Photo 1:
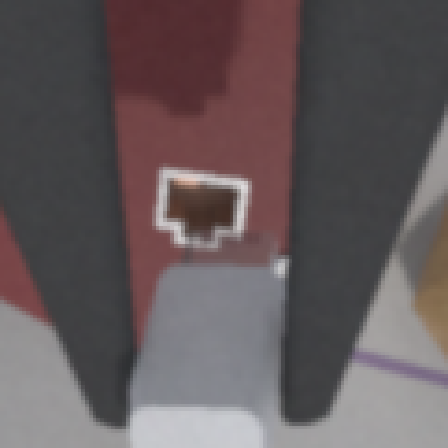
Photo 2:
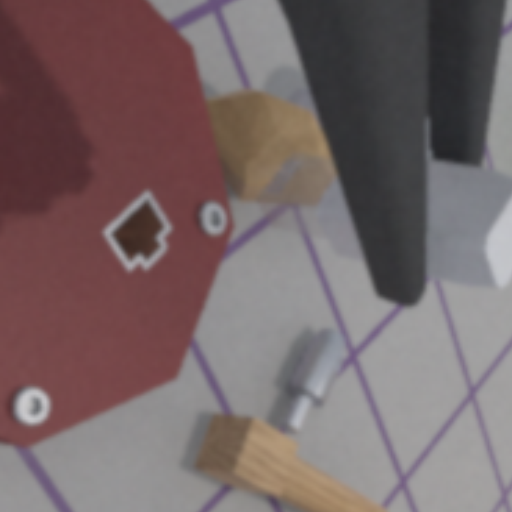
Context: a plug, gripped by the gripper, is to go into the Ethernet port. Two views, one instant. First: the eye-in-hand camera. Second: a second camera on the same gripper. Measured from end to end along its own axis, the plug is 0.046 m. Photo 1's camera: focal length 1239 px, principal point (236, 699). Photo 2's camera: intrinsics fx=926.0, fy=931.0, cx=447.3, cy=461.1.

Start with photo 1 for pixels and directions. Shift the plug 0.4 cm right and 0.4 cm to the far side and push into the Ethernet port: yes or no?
No. That move goes the wrong way. Tilt the plug's rear end 7 degrees right and 8 degrees to the near side, pivoting on its tip. Roll it 9 degrees clockwise, as seen from its rear end. Shift the plug 0.4 cm left and 0.4 cm to the far side. Then slide it straight in.
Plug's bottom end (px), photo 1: (233, 253)
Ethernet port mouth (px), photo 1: (201, 204)
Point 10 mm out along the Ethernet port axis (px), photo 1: (202, 222)
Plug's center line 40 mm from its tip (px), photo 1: (202, 418)
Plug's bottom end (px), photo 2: (281, 189)
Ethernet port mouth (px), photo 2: (138, 230)
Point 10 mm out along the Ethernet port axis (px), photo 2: (172, 229)
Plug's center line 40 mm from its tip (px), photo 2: (477, 227)
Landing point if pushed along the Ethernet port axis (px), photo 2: (135, 199)
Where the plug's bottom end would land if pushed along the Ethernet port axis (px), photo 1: (227, 176)
